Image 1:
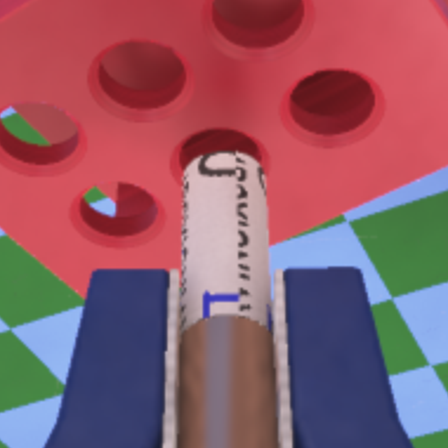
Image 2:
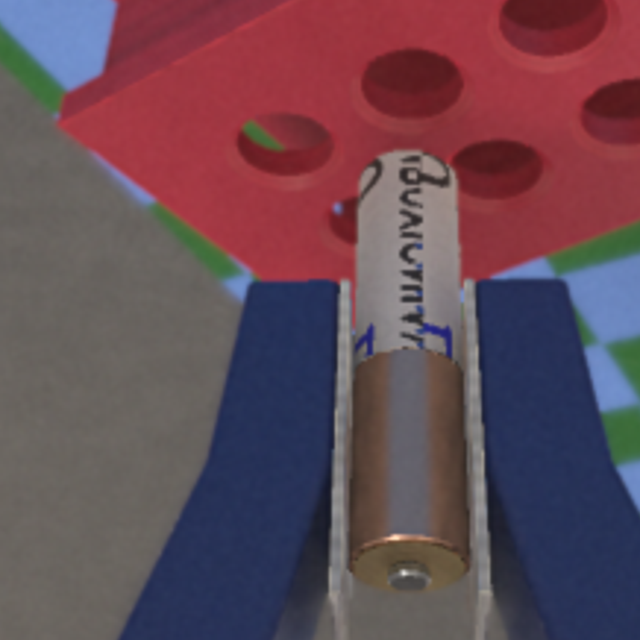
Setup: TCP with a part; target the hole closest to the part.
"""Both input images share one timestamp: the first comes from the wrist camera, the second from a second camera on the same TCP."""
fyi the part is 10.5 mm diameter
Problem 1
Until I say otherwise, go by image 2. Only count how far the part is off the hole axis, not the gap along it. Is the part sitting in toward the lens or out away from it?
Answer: out
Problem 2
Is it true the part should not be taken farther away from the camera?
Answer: Yes
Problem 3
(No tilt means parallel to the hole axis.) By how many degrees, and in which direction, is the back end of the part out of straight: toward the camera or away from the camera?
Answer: 2.5°, toward the camera
